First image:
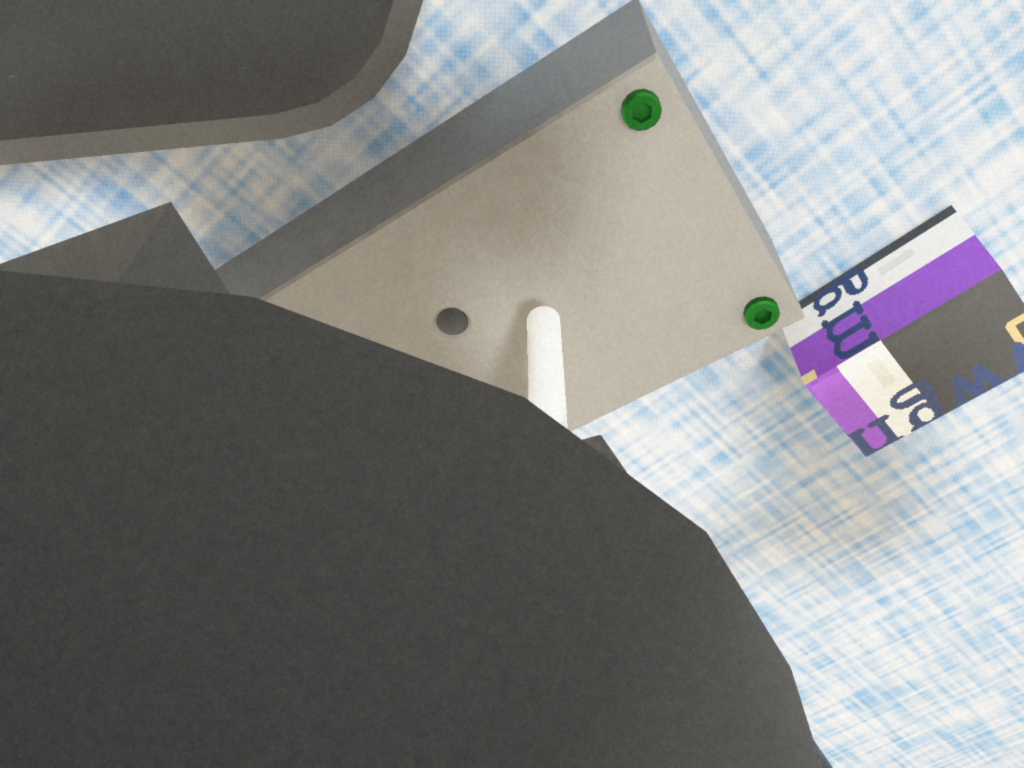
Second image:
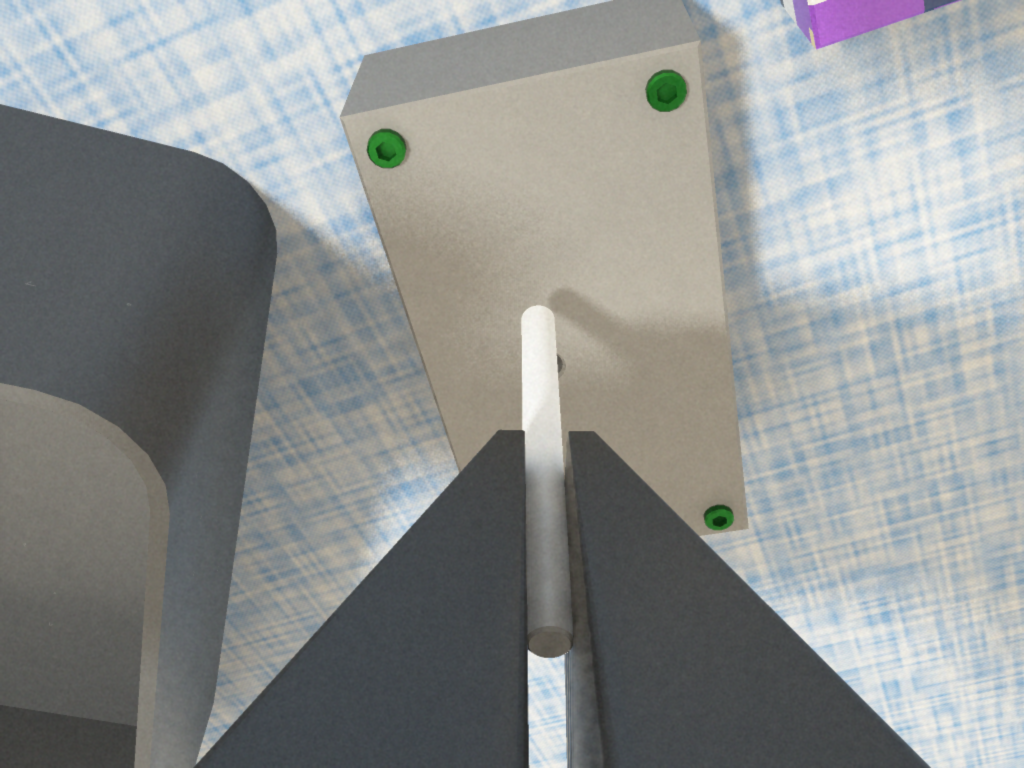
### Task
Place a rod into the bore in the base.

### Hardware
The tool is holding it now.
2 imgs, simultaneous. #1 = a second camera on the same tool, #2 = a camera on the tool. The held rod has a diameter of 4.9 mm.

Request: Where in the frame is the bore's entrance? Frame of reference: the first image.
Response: (452, 323)

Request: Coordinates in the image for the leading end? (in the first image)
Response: (543, 318)

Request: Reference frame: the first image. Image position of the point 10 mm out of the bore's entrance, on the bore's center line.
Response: (448, 358)

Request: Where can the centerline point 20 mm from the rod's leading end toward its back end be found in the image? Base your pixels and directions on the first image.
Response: (547, 401)

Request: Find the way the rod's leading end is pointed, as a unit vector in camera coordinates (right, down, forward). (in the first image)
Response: [0.00, -0.61, 0.80]

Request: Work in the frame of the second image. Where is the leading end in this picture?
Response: (537, 318)

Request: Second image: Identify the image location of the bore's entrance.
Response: (546, 366)

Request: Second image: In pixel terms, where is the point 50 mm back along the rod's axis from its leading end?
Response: (546, 568)

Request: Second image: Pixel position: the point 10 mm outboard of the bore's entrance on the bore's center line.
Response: (548, 403)

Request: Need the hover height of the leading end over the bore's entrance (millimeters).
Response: 10 mm

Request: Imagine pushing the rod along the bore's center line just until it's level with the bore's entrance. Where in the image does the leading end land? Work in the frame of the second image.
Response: (537, 282)

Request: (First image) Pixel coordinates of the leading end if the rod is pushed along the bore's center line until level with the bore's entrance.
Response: (542, 283)

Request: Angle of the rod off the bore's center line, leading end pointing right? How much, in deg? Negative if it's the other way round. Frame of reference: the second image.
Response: -0.3

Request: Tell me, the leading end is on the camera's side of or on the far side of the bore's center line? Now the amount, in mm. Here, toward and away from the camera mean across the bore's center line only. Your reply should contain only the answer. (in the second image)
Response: Camera's side, 16 mm

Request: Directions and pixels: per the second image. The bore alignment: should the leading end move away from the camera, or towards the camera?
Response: Away

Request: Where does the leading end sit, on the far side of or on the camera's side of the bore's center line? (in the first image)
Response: Camera's side

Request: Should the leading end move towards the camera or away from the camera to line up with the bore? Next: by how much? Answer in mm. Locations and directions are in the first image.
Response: Away, 8 mm

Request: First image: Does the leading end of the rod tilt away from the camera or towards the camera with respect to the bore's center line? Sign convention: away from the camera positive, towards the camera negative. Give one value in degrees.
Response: -0.2
